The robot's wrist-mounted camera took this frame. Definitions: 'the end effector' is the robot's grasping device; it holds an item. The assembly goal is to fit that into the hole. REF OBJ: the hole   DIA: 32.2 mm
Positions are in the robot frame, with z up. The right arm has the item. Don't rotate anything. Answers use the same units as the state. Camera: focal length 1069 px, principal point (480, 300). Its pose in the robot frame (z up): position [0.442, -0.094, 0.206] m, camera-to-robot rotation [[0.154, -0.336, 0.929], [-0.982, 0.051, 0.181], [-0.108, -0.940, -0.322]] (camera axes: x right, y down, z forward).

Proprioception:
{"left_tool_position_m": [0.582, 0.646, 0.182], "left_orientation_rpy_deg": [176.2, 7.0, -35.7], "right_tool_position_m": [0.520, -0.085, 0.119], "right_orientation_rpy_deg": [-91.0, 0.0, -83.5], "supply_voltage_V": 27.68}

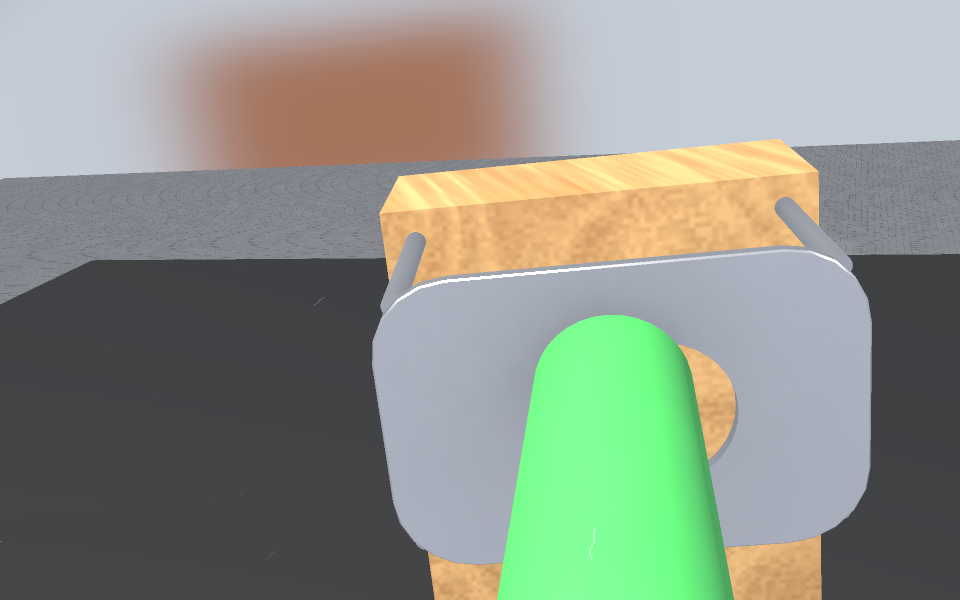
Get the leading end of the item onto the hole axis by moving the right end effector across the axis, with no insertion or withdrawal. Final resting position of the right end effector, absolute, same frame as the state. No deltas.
[0.521, -0.094, 0.111]
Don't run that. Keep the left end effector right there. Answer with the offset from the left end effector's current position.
[0.000, 0.000, 0.000]
